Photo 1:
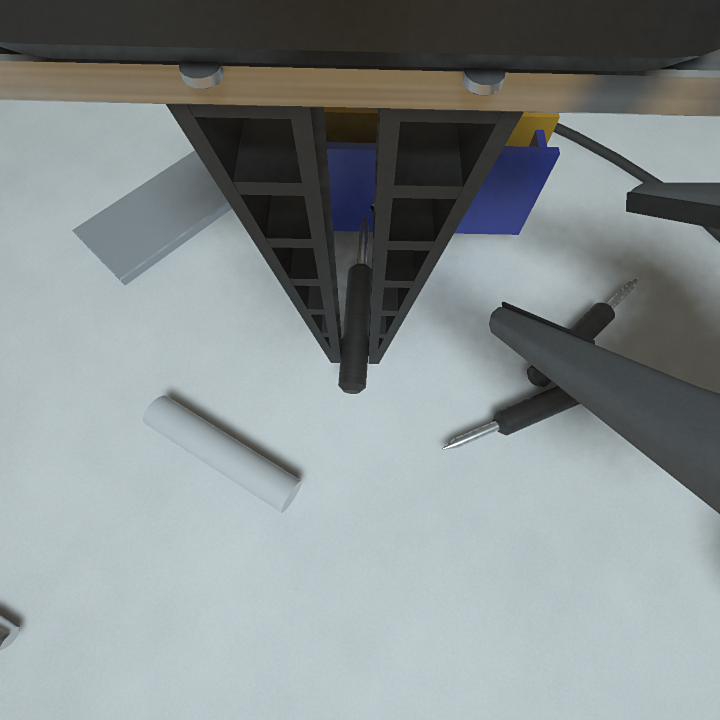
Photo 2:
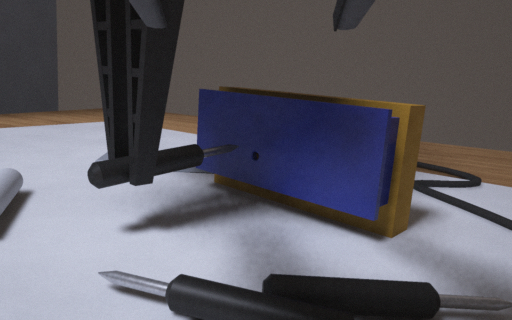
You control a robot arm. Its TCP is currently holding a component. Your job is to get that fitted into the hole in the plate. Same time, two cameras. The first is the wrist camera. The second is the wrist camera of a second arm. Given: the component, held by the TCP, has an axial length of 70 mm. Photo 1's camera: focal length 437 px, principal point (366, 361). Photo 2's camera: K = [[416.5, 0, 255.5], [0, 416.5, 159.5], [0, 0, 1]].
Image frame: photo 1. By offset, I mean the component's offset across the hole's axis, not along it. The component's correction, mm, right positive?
4 mm

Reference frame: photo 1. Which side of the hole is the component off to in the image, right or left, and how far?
Left, 4 mm

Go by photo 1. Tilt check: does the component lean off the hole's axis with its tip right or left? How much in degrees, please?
Right, 3°

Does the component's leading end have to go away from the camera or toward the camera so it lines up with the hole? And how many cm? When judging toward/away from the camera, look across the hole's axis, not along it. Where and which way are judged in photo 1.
Away, 0.5 cm

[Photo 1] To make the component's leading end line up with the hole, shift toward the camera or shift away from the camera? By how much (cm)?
Away, 0.5 cm

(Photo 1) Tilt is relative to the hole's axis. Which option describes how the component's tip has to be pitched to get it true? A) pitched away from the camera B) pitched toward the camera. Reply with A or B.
A

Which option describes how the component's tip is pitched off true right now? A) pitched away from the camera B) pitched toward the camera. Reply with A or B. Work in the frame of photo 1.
B
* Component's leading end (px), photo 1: (365, 215)
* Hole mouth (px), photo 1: (375, 208)
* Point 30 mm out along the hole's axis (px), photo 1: (374, 271)
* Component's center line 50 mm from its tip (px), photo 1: (355, 336)
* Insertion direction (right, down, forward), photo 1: [0.02, -0.92, 0.38]
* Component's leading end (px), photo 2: (238, 146)
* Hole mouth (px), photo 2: (255, 155)
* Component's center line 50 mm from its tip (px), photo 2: (142, 166)
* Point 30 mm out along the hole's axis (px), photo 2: (207, 162)
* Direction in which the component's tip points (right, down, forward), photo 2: [0.70, -0.17, 0.69]
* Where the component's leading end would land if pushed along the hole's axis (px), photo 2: (249, 145)
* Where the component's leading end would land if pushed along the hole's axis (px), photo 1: (365, 200)

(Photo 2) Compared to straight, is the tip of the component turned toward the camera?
Yes
